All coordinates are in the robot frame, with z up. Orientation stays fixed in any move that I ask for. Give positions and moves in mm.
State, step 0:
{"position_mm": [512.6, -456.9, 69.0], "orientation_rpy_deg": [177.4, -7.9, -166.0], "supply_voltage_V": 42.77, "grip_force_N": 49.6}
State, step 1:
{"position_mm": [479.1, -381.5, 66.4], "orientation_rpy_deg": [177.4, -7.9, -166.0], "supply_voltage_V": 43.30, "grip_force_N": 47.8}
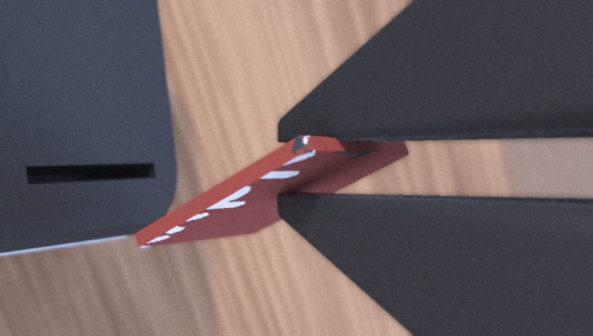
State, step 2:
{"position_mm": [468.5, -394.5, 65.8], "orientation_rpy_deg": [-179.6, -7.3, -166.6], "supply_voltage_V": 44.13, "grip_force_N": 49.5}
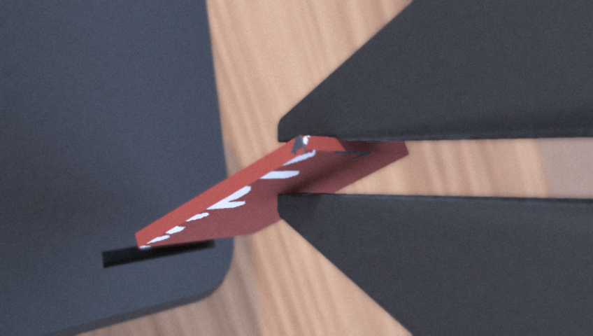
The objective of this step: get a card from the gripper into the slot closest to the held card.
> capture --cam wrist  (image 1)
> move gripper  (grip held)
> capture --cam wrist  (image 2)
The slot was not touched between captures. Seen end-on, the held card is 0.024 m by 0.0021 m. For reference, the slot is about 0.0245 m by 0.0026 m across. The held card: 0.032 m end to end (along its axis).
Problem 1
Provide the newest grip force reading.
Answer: 49.5 N
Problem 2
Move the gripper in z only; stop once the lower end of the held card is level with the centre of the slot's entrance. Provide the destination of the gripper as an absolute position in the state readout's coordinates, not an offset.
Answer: [468.5, -394.5, 53.7]
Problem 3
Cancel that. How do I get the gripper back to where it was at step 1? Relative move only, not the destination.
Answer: [10.6, 13.0, 0.6]
